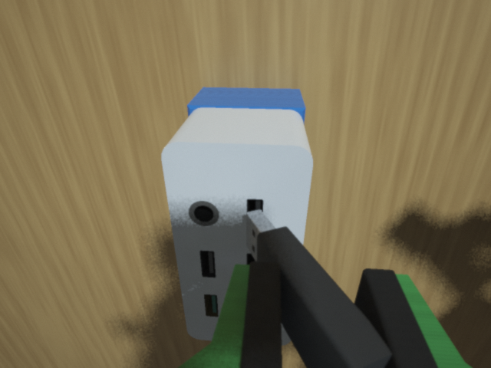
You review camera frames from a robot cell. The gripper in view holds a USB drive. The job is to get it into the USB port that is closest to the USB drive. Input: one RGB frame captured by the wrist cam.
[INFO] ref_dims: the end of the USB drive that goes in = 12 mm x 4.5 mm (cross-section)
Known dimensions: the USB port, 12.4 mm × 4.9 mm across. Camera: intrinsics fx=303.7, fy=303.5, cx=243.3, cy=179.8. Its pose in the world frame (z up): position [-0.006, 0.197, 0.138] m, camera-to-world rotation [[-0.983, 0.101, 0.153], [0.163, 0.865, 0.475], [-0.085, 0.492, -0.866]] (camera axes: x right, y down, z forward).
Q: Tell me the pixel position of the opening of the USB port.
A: (254, 216)
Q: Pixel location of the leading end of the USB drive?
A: (253, 227)
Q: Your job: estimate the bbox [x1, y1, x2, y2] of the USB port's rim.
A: [246, 198, 263, 232]
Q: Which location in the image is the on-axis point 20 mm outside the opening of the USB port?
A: (250, 264)
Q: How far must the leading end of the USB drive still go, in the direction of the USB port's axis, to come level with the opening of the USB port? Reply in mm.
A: 4.4 mm
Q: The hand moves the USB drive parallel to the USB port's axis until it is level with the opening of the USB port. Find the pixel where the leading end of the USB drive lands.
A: (254, 218)
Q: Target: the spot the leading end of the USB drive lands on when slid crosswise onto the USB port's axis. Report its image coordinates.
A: (253, 225)
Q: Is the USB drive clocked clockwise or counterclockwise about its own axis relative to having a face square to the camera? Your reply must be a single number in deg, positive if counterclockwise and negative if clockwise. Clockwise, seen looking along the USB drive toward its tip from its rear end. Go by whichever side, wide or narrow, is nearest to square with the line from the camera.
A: -28.2
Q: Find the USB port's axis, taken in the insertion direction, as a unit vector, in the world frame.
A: [0.00, 0.00, -1.00]
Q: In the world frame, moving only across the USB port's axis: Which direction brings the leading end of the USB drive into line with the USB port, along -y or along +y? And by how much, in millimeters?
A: -y, 0.9 mm
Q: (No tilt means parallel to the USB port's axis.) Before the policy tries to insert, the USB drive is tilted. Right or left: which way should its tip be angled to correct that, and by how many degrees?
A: Right, 25.6 degrees
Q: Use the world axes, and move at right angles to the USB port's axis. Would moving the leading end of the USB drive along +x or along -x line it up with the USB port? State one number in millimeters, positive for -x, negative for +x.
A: 0.4
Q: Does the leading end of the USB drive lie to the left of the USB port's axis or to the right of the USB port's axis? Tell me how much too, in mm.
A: Left, 0.2 mm
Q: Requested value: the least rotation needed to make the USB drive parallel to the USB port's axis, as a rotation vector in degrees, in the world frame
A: [2, 26, 0]
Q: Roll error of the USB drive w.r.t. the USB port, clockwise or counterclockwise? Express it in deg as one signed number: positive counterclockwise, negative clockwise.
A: 0.0
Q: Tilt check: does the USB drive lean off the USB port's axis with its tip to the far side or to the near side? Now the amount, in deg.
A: Far side, 4.5°
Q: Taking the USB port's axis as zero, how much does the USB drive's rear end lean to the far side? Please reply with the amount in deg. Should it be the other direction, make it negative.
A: -4.5
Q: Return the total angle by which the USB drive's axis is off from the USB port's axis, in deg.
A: 26.0°
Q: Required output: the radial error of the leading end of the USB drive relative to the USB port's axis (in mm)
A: 1.0 mm
